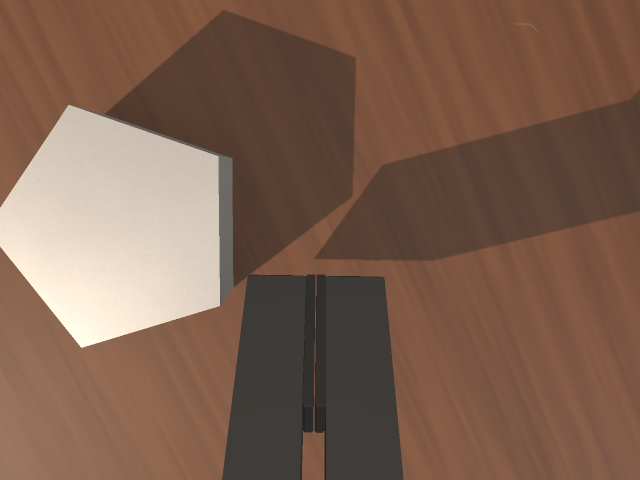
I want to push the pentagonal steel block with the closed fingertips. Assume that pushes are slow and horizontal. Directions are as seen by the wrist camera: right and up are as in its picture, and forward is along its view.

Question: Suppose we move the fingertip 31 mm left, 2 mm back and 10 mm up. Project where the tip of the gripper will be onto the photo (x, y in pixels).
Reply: (190, 251)

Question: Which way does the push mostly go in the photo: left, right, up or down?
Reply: left

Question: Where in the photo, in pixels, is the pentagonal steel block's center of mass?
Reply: (130, 226)

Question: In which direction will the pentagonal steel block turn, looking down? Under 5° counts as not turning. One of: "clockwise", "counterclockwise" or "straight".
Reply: straight

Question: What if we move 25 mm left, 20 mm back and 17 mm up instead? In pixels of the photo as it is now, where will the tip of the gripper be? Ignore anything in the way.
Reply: (198, 221)

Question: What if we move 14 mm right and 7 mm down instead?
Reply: (371, 319)

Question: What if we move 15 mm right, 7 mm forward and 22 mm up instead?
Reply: (373, 206)
